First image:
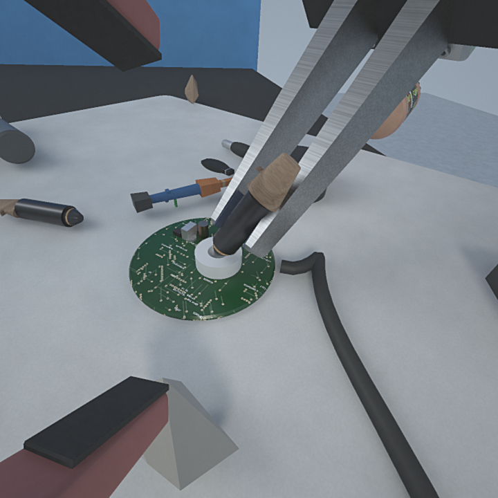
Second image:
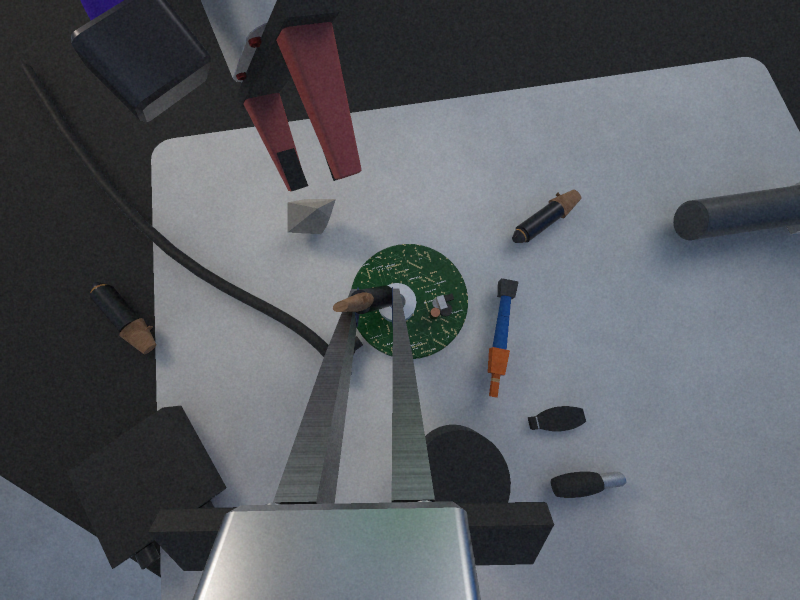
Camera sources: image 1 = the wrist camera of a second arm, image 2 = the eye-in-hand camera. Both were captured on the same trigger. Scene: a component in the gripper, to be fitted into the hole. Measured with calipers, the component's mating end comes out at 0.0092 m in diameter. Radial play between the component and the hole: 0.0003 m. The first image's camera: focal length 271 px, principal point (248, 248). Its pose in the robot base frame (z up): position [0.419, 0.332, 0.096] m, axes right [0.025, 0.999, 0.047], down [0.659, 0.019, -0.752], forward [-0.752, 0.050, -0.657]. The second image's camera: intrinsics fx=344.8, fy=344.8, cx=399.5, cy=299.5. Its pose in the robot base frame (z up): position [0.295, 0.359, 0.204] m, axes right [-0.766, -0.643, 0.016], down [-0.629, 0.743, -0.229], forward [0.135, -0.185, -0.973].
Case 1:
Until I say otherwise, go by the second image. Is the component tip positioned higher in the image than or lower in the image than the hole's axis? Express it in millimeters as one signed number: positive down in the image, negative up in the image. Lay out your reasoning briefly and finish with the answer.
Leading end at (390, 295), hole at (397, 301)
Gap along the axis ≈ 3.5 mm
Pushed straight in, it lands at (390, 296)
Its miss has a component of 4.9 px up in the image
Scale that way ≈ 1.68 px/mm
Offset = 4.9 / 1.68 = 2.9 mm
Answer: -2.9

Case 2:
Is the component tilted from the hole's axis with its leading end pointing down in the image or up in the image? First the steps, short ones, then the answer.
Leading end at (390, 295)
50 mm back along its center line: (344, 305)
If it were straight, that would be at (388, 267)
The difference has a component of 34.7 px down in the image
At about 2.24 px/mm, that's 34.7 / 2.24 = 15.5 mm
Its tail end leans asin(15.5 / 50) = 18° that way, so its leading end points up in the image
Answer: up

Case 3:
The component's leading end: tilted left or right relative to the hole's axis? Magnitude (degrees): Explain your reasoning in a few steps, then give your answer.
Leading end at (390, 295)
50 mm back along its center line: (344, 305)
If it were straight, that would be at (388, 267)
The difference has a component of 45.0 px left
At about 2.32 px/mm, that's 45.0 / 2.32 = 19.4 mm
Its tail end leans asin(19.4 / 50) = 23° that way, so its leading end points right
Answer: right, 23°
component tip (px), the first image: (218, 252)
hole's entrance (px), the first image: (218, 250)
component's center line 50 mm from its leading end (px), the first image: (286, 167)
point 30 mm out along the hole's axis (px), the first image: (216, 195)
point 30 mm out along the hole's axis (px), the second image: (397, 288)
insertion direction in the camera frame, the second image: [-0.02, 0.23, 0.97]
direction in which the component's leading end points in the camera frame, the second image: [0.37, -0.10, 0.92]
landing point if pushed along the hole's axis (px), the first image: (218, 257)
